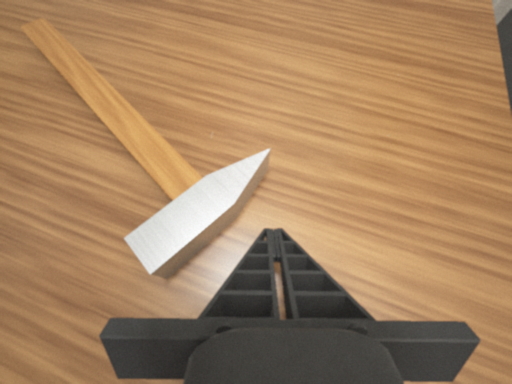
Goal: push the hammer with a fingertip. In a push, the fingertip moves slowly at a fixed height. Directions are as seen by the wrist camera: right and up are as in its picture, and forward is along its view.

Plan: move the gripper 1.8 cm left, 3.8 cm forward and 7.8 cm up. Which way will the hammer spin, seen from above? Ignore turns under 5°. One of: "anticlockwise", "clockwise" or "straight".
anticlockwise

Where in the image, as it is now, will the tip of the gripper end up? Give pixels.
[242, 110]

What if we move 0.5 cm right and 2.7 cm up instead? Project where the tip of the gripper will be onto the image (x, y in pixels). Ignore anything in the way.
[281, 179]

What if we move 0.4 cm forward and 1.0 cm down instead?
[272, 248]

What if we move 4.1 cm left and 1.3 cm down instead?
[196, 255]

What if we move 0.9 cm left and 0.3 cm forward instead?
[255, 230]
